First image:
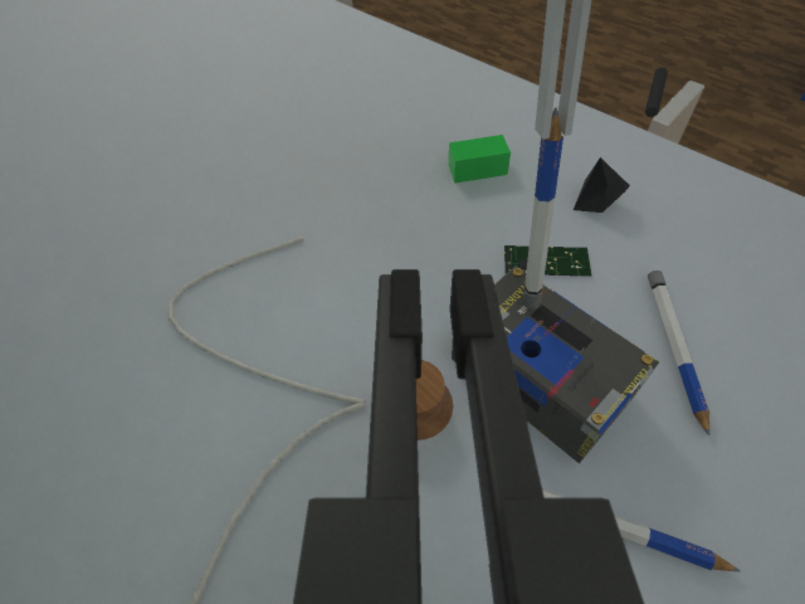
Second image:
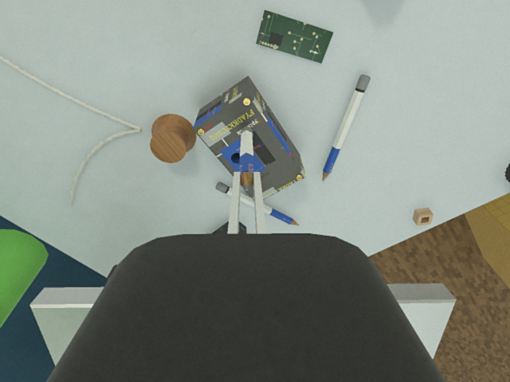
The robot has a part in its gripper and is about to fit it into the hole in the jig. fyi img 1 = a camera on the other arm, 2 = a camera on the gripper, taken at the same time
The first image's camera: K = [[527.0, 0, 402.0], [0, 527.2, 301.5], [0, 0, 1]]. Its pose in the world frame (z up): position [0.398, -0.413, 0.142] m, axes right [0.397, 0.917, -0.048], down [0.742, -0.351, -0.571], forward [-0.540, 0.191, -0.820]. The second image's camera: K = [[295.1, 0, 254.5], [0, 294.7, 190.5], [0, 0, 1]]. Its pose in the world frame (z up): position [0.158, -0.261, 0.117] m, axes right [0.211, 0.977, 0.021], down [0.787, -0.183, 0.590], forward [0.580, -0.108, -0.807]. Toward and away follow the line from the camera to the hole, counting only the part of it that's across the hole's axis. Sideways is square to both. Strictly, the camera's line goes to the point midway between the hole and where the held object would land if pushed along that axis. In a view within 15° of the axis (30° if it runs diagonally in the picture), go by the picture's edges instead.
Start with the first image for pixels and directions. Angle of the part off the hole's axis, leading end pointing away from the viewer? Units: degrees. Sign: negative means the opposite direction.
-10

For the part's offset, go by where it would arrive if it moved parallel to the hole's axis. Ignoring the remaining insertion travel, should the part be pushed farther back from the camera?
No.

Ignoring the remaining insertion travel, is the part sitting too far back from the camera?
Yes.

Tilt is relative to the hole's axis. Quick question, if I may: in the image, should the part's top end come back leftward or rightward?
It should come back 6° rightward.

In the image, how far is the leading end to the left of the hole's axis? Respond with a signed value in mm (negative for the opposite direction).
6.5

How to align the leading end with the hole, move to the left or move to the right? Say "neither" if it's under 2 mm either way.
right

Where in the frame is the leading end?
(531, 304)

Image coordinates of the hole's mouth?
(531, 348)

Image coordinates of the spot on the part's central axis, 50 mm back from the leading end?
(540, 235)

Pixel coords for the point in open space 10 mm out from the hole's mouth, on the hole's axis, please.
(533, 339)

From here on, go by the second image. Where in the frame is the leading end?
(246, 131)

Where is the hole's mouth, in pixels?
(237, 158)

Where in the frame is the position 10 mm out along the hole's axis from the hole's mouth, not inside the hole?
(236, 164)

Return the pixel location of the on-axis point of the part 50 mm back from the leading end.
(246, 149)

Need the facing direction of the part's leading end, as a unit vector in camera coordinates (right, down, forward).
[-0.03, -0.42, 0.91]

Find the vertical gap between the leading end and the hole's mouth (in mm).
2.5 mm

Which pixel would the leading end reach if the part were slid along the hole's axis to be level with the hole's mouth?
(246, 130)

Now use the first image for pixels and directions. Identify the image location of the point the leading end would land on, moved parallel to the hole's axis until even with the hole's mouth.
(530, 306)

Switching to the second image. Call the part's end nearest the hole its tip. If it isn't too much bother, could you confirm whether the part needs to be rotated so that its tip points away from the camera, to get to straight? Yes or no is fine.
No

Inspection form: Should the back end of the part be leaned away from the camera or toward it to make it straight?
The back end should be leaned 11° away from the camera.
